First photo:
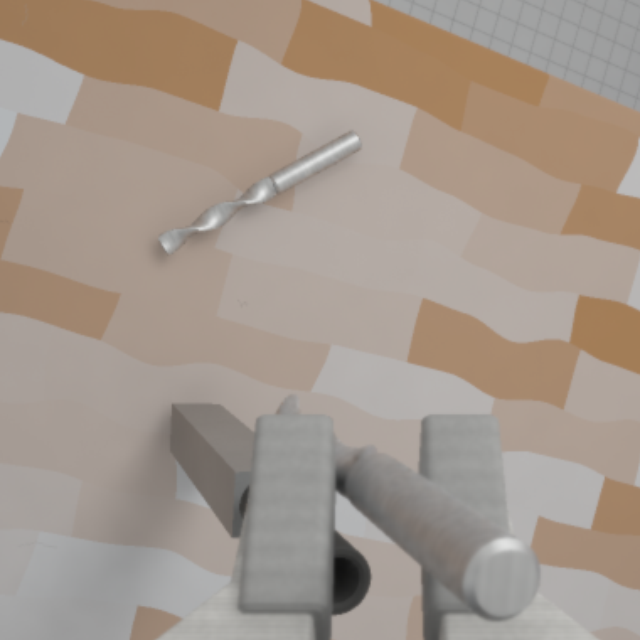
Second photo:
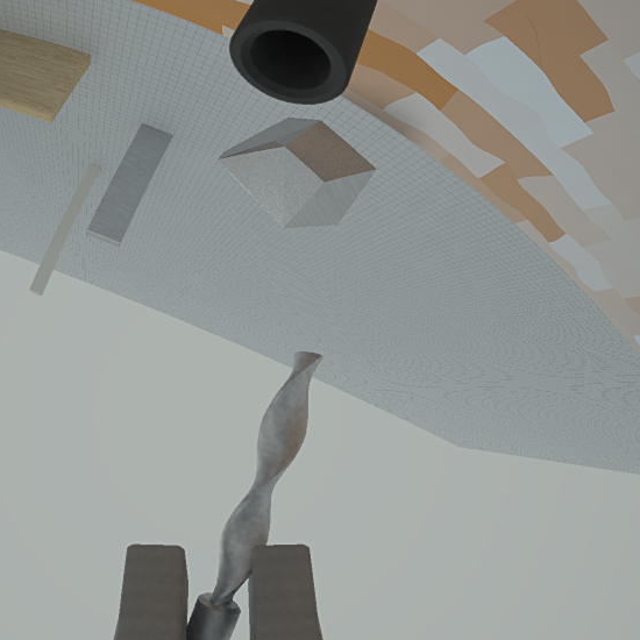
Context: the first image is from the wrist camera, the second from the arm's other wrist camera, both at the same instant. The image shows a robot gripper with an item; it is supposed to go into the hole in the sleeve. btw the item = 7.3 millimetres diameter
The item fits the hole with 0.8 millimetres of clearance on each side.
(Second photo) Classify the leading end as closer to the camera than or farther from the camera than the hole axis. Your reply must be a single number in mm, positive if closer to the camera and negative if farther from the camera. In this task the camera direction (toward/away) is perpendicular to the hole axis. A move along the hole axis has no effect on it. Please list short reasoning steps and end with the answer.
The second photo: leading end at (308, 355), hole at (287, 65)
The first photo: leading end at (285, 415), hole at (338, 581)
Let g be the gap along the axis, d the offset away from the second photo's camera, and s the offset to the right in the second photo
s ≈ 14.3 mm
In the second photo it looks 37.9 mm out along the axis: 0.7 g + 0.7 d - 0.14 s = 37.9
In the first photo it looks -23.9 mm out along the axis: 0.45 g - 0.7 d - 0.56 s = -23.9
Solving: g = 20.9 mm, d = 36.1 mm
Answer: -36.1
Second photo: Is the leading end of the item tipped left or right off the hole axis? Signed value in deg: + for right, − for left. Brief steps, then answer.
Leading end at (308, 355)
30 mm back along its center line: (245, 536)
If it were straight, that would be at (243, 535)
The difference has a component of 1.9 px right
At about 6.4 px/mm, that's 1.9 / 6.4 = 0.3 mm
Its rear end leans asin(0.3 / 30) = 1° that way, so its leading end points left
Answer: -1
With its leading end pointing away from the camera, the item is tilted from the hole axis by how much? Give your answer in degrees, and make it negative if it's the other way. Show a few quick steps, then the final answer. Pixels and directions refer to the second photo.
If it were straight, the item would be seen about 77° from end-on
It's seen about 76° from end-on
Its rear end leans 77 - 76 = 1° closer to the camera, so its leading end points farther from the camera
Answer: 1
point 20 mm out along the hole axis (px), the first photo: (375, 621)
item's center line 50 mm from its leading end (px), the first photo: (401, 502)
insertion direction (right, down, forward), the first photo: [-0.34, -0.11, 0.93]
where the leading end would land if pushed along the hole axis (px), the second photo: (344, 243)
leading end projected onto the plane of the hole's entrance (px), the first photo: (255, 394)
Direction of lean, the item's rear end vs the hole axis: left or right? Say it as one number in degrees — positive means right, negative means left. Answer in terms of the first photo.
-1
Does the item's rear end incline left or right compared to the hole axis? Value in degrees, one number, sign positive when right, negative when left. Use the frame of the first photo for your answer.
-1
